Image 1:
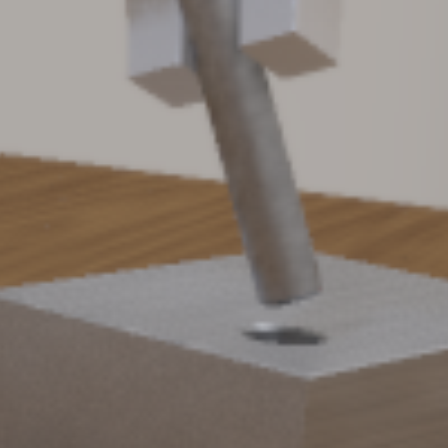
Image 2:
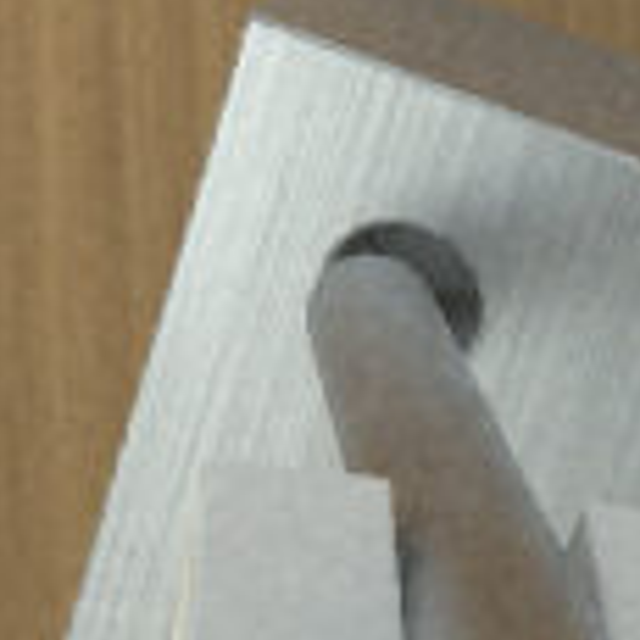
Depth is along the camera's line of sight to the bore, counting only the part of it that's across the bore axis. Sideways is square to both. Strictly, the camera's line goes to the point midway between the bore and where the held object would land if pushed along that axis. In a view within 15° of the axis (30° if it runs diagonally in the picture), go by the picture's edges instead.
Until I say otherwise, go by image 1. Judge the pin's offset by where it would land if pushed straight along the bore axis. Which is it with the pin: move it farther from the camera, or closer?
Move it farther from the camera, 1.4 mm.

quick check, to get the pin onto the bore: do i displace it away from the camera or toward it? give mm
away from the camera, 1.4 mm

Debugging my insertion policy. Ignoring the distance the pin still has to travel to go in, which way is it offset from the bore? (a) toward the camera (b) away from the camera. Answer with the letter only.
a

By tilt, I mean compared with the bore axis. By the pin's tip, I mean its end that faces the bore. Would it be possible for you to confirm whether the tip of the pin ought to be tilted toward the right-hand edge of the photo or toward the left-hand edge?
It ought to be tilted toward the left-hand edge.

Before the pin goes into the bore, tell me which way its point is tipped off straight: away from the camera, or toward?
Toward

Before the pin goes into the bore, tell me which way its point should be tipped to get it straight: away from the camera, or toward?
Away

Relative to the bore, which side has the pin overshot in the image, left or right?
Right

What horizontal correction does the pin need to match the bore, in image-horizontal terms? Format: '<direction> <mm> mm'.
left 0.8 mm

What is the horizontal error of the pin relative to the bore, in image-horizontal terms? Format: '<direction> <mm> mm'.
right 0.8 mm
